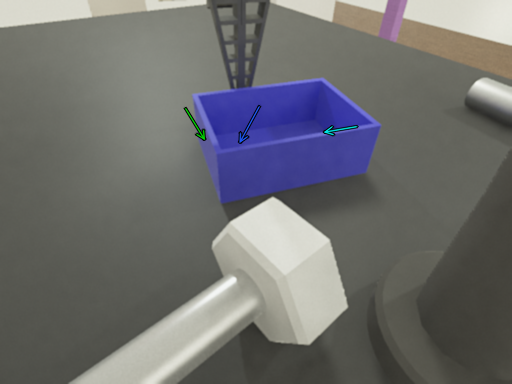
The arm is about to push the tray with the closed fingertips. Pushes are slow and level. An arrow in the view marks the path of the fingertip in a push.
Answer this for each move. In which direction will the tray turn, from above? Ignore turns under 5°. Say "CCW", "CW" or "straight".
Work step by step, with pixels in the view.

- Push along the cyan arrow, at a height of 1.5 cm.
Center of mass: (277, 139)
Path: (356, 126) to (325, 132)
Looking along the push, its line passes 0.1 cm right of the center of mass.
That leaves almost no lever to turn it.
Answer: straight
